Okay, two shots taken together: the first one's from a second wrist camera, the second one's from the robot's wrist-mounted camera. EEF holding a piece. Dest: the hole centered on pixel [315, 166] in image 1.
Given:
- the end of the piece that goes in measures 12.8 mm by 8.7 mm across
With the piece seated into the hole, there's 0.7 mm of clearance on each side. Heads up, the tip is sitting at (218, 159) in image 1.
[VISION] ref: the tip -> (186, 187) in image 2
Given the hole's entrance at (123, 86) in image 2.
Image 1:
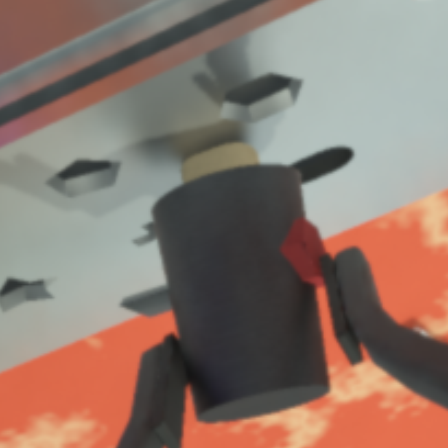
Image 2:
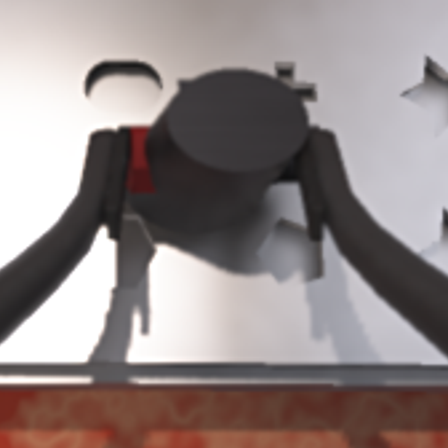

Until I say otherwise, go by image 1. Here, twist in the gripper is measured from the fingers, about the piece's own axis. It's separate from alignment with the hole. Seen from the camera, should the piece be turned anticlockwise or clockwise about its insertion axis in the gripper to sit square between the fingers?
Clockwise
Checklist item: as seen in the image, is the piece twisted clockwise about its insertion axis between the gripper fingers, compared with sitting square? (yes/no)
No
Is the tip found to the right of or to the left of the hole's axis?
Left
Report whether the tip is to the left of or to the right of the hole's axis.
Left
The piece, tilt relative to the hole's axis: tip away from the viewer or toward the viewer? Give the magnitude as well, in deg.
Toward, 1 degree
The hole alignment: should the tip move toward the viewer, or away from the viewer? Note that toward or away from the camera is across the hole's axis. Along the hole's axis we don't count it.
Away
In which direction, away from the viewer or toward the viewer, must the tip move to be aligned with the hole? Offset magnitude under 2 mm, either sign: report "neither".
Away
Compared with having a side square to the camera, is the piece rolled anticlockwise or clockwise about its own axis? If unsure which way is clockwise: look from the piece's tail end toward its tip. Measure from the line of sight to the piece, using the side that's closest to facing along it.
Anticlockwise
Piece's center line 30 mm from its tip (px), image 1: (252, 345)
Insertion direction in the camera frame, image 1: [-0.27, -0.84, 0.47]
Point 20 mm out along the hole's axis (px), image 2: (125, 43)
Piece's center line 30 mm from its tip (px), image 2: (225, 136)
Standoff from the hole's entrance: 1 mm
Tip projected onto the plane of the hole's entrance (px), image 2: (186, 188)
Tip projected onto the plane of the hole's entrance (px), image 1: (217, 155)
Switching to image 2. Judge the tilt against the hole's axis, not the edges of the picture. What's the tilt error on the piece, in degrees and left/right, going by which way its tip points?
6° left
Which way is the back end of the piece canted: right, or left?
It's canted right.
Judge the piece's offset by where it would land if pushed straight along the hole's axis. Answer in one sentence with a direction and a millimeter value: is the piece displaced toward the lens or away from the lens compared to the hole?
It is displaced 17 mm toward the lens.
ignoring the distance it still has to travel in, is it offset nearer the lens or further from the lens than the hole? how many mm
nearer the lens, 17 mm
